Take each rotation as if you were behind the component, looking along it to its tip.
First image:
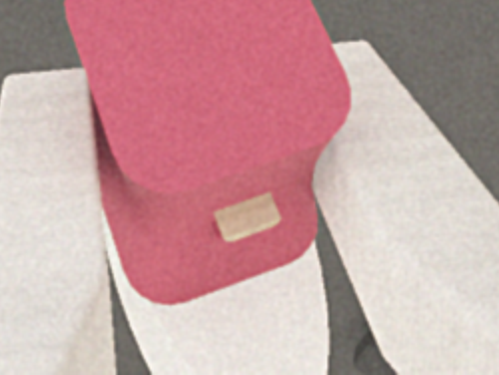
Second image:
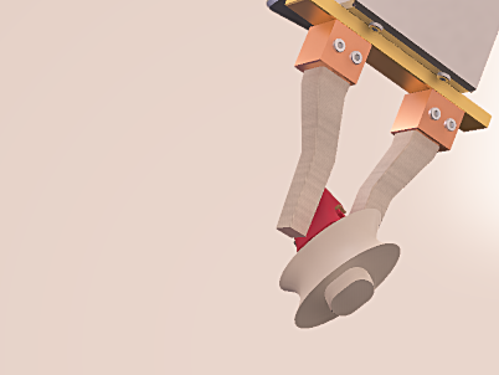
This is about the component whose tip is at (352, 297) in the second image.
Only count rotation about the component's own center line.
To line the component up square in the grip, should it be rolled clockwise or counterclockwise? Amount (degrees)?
clockwise, 12.9 degrees

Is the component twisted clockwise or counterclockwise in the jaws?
counterclockwise
